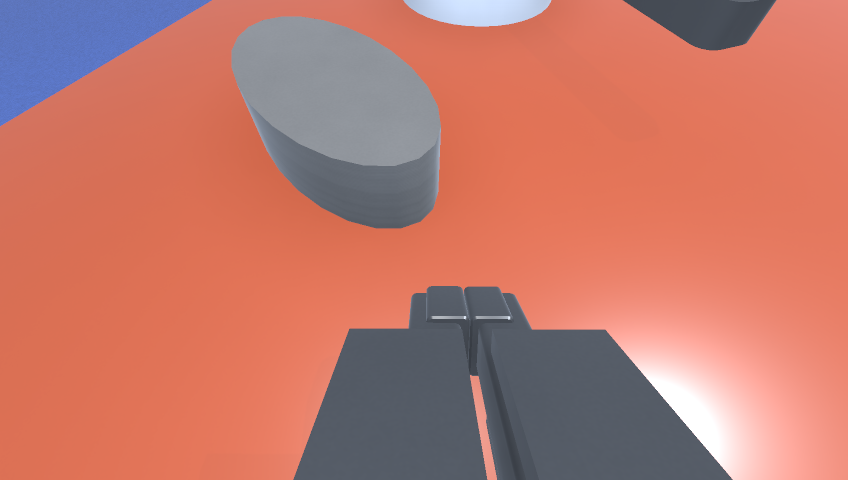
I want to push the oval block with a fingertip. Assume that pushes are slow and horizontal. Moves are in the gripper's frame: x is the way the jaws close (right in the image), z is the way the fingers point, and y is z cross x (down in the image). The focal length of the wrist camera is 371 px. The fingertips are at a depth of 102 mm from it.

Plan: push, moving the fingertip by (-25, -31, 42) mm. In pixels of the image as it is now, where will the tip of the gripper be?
(383, 177)

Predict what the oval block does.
It slides along with almost no turn.

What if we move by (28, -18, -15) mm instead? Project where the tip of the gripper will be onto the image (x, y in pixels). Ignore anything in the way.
(598, 274)

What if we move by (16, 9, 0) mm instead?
(517, 342)

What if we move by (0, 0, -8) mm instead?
(465, 327)

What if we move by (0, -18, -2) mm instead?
(466, 253)

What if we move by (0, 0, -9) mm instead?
(465, 329)
